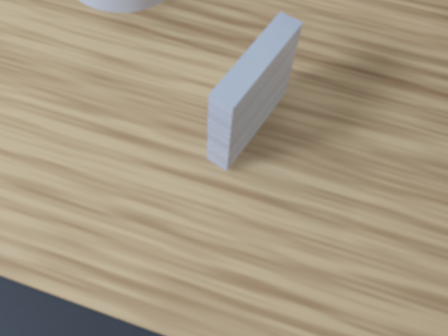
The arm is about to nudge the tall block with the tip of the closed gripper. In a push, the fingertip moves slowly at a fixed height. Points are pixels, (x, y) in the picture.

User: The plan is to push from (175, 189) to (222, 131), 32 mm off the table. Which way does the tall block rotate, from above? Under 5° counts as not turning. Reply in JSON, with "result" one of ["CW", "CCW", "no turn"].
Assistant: {"result": "no turn"}
